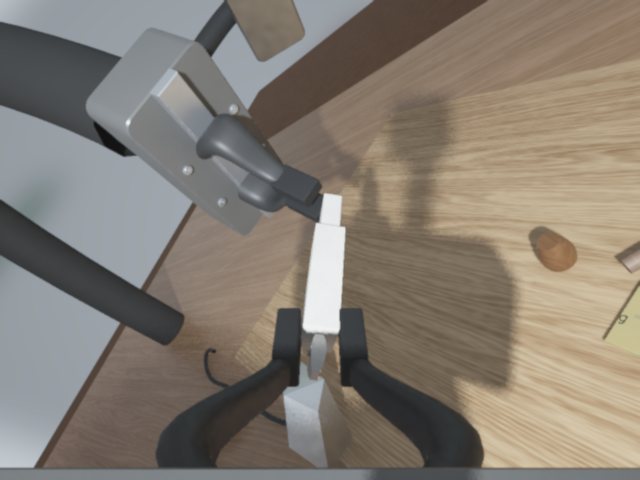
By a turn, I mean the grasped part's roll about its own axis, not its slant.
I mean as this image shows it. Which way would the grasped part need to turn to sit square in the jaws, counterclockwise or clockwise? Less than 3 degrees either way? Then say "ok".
counterclockwise
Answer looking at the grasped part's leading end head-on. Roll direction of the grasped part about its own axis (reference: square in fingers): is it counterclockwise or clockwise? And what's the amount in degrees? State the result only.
counterclockwise, 7.9 degrees
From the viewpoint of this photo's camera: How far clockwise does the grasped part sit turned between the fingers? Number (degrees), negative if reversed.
7.9
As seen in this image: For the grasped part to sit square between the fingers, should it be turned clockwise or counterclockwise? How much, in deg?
counterclockwise, 7.9 degrees
